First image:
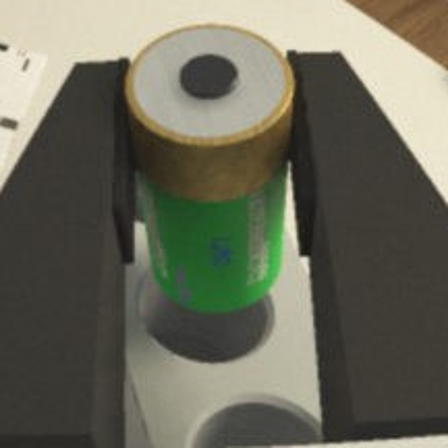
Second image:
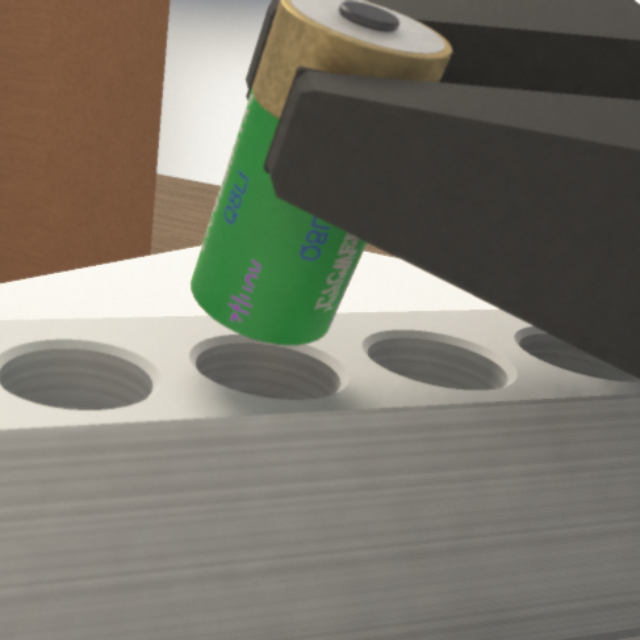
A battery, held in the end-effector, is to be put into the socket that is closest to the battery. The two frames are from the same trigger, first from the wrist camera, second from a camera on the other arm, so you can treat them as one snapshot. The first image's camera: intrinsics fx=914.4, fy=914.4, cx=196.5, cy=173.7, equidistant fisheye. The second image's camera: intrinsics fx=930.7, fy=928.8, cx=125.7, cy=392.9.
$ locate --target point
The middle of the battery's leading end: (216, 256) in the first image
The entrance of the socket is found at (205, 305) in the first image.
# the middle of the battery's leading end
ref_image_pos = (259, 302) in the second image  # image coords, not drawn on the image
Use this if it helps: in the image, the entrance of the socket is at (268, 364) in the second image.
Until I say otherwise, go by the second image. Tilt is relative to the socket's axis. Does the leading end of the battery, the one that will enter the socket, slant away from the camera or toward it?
away
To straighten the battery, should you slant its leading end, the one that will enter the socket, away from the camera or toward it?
toward
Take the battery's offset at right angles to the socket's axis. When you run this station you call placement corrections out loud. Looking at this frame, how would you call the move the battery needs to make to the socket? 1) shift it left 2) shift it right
2
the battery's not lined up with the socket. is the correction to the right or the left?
to the right
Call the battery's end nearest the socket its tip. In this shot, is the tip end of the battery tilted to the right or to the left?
It's tilted to the left.
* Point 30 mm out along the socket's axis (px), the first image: (236, 204)
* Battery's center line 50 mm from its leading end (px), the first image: (208, 79)
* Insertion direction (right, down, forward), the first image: [-0.18, 0.71, 0.68]
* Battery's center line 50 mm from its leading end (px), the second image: (367, 20)
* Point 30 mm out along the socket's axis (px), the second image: (296, 203)
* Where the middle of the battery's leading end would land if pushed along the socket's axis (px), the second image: (250, 362)
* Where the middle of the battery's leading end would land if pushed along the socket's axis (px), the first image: (205, 292)
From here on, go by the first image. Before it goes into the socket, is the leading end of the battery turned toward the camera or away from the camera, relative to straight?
away
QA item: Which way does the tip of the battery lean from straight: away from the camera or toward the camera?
The tip leans 11° away from the camera.
